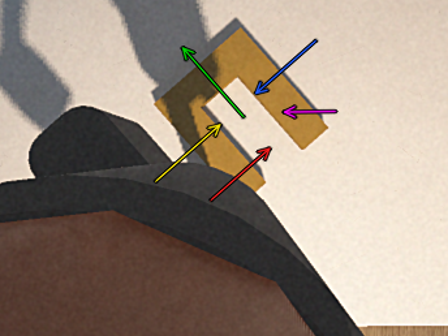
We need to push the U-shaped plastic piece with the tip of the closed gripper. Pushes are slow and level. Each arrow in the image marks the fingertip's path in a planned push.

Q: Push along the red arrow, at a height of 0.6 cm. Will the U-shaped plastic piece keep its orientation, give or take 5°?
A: No
